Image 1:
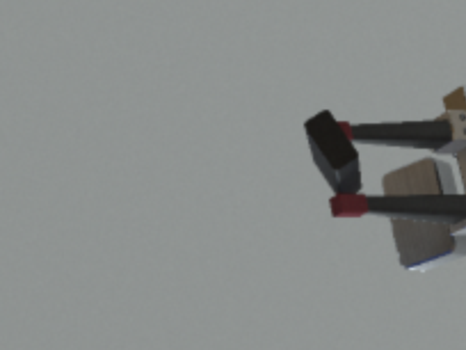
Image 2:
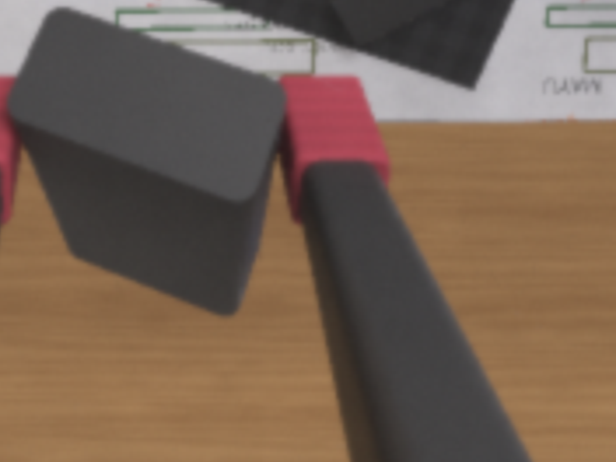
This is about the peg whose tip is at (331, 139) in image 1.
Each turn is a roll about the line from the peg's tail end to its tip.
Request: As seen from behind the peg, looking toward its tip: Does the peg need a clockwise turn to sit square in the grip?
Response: No

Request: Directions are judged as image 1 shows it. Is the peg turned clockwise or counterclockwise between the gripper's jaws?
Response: Counterclockwise

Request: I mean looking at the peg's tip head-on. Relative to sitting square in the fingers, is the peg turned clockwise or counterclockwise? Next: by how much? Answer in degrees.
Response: Counterclockwise, 21.5°
